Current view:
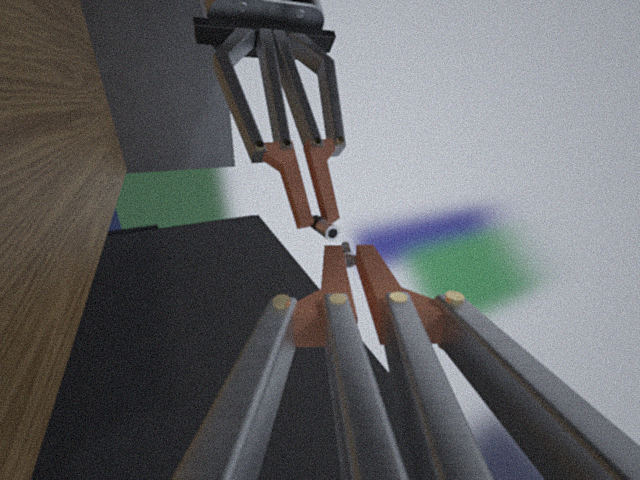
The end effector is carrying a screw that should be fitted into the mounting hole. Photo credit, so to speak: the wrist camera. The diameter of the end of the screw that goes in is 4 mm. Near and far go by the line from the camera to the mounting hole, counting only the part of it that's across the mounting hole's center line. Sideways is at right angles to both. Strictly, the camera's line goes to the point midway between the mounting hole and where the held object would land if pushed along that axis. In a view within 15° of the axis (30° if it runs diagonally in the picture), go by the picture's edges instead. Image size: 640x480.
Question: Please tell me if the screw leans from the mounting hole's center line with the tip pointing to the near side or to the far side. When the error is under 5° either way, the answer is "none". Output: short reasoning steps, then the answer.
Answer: Tip at [345, 244]
10 mm back along its center line: [347, 253]
If it were straight, that would be at [355, 252]
The difference has a component of 5.3 px to the near side
At about 1.77 px/mm, that's 5.3 / 1.77 = 3.0 mm
Its rear end leans asin(3.0 / 10) = 17° that way, so its tip points to the far side
Answer: far side
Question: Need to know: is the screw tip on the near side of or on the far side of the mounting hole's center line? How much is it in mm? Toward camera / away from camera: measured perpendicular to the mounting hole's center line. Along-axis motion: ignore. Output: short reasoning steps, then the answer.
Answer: Tip at [345, 244], mounting hole at [332, 233]
Gap along the axis ≈ 9.2 mm
Pushed straight in, it lands at [336, 238]
Its miss has a component of 6.0 px to the far side
Scale that way ≈ 1.65 px/mm
Offset = 6.0 / 1.65 = 3.6 mm
Answer: far side, 3.6 mm
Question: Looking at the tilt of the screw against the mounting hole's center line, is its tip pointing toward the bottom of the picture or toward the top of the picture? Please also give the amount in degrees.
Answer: up, 15°
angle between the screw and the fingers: 0°
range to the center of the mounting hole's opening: 14.0 cm
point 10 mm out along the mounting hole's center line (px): [342, 239]
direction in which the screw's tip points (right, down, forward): [-0.01, -0.36, 0.93]
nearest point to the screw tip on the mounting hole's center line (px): [341, 239]
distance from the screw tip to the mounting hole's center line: 3.9 mm
